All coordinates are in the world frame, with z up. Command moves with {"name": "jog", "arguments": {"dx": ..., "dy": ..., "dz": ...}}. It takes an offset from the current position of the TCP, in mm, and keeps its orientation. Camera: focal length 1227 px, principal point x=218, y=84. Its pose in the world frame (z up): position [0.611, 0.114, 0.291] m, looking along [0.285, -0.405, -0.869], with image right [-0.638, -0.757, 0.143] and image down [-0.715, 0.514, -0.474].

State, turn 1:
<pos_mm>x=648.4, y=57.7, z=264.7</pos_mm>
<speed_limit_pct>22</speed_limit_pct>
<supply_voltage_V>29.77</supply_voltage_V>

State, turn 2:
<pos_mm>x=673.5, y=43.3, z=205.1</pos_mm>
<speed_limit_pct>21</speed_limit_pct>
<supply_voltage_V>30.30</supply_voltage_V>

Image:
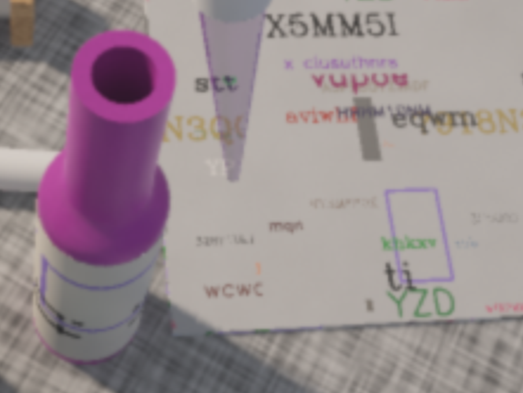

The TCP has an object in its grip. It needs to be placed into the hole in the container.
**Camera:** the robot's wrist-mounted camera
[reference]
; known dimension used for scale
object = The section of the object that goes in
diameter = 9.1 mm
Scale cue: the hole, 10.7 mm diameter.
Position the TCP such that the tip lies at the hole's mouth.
{"name": "jog", "arguments": {"dx": 24.0, "dy": 2.4, "dz": -0.4}}

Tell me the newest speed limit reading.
21%

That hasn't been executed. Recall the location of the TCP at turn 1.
x=648.4, y=57.7, z=264.7
